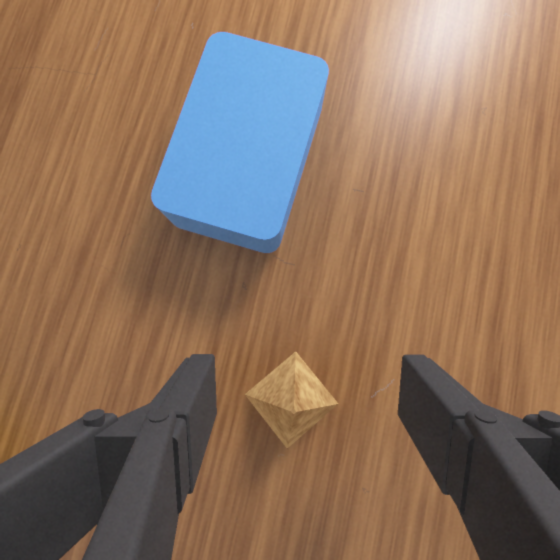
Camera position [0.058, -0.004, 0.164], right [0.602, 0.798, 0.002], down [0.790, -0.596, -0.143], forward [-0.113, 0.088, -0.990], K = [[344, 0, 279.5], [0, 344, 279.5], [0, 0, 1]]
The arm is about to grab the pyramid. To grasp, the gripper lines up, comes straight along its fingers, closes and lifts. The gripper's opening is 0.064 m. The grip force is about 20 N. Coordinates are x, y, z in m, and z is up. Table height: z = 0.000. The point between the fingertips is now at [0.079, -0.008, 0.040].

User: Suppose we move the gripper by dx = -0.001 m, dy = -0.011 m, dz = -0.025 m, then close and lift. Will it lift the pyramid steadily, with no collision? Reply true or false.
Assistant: false
